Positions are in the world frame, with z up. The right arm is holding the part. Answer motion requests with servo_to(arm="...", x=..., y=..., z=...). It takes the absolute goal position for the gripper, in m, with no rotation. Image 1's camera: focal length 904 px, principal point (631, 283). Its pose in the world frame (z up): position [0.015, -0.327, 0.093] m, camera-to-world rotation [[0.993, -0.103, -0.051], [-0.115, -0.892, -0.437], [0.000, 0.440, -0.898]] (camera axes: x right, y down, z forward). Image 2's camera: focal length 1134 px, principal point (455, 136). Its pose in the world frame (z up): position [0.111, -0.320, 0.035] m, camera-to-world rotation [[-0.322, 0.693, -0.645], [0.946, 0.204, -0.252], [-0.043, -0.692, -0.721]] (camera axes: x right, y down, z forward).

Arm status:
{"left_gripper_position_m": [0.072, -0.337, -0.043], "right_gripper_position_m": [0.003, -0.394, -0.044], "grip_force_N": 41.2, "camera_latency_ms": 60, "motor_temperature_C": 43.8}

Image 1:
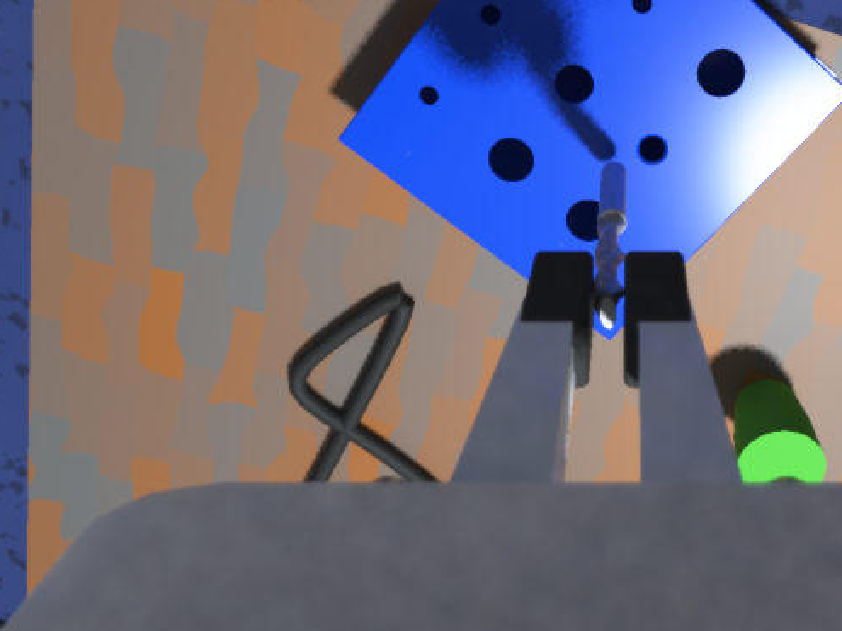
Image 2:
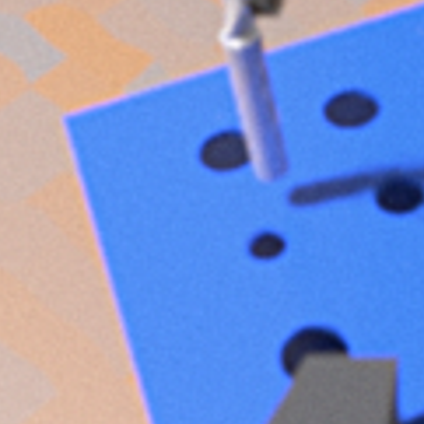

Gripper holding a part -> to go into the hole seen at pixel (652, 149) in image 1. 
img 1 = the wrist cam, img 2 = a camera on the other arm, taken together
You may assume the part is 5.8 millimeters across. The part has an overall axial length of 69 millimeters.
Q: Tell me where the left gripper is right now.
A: [0.072, -0.337, -0.043]
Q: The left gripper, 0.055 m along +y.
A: servo_to(arm="left", x=0.072, y=-0.282, z=-0.043)
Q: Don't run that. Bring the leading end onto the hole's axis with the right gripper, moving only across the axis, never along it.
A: servo_to(arm="right", x=0.012, y=-0.392, z=-0.044)
